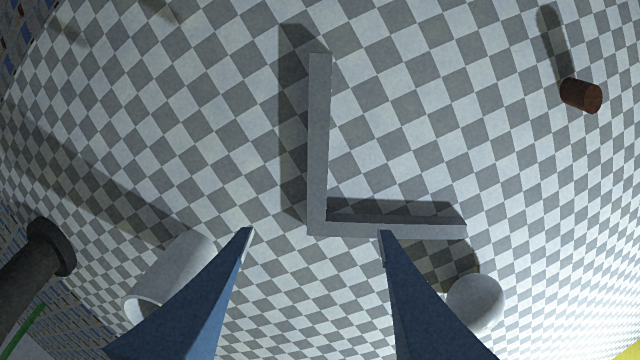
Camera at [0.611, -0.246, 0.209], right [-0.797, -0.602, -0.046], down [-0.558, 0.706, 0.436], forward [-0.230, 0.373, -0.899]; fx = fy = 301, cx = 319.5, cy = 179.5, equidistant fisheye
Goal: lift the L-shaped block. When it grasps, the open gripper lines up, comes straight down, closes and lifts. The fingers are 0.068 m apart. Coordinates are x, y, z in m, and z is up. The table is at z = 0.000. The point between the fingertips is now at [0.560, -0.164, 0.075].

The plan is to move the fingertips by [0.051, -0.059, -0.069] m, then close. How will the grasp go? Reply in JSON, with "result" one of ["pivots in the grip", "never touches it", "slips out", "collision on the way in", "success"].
{"result": "success"}
